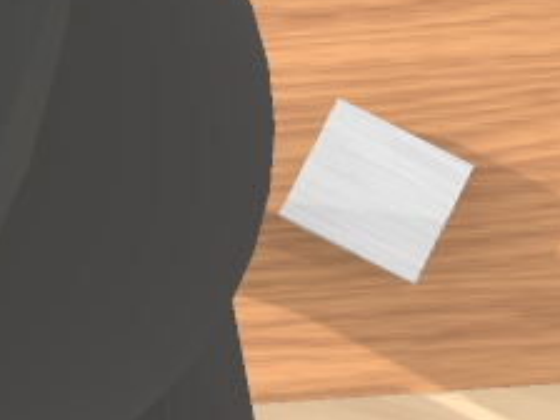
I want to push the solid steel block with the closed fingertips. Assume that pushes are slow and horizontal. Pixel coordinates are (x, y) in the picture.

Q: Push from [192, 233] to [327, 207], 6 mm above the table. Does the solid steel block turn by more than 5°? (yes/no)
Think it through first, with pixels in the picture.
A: In the picture, it goes mostly right.
The center of mass is at [377, 194].
The push's line passes through the center of mass.
Pushing right, through the center of mass, slides it with almost no turn.
Answer: no
